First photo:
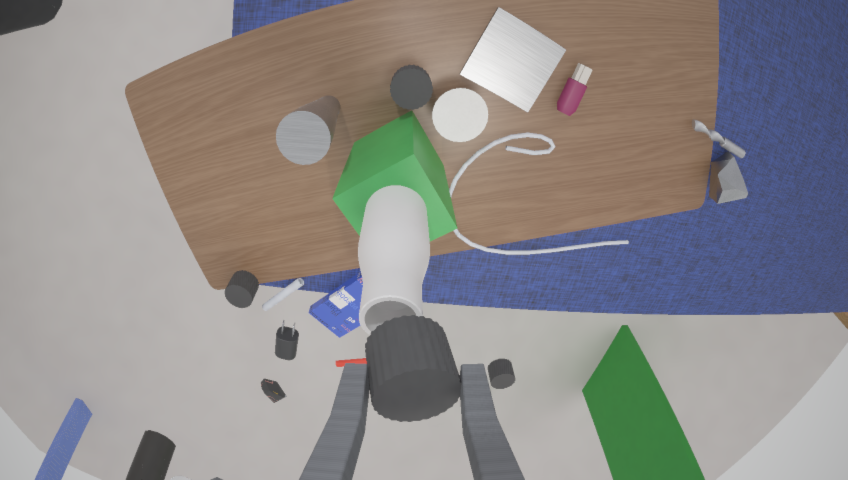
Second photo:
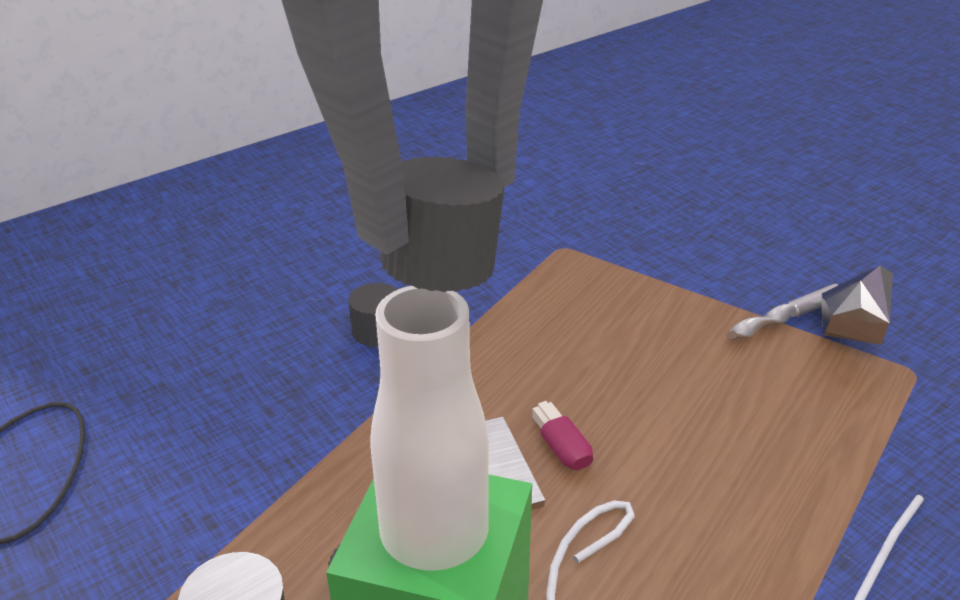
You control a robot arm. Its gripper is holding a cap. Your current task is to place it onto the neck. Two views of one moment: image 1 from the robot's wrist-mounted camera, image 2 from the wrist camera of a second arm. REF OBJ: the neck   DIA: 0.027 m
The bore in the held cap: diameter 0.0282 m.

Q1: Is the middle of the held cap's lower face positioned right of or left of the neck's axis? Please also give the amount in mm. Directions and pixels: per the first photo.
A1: Right, 6.3 mm
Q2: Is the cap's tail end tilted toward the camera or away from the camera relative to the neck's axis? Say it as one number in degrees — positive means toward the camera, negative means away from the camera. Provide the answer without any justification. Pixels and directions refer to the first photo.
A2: 0.0
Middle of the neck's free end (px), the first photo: (390, 320)
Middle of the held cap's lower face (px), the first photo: (406, 345)
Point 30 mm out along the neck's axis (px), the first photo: (388, 377)
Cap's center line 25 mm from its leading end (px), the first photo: (417, 396)
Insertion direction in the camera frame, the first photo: [-0.04, -0.53, 0.85]
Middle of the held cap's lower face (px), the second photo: (437, 263)
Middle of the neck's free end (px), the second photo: (422, 310)
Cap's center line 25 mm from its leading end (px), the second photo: (445, 181)
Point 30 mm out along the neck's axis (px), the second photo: (417, 221)
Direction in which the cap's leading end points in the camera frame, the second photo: [-0.11, 0.86, 0.51]
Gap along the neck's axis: 13.7 mm
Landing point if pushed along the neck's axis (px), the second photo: (439, 301)
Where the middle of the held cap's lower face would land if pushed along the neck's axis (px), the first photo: (405, 321)
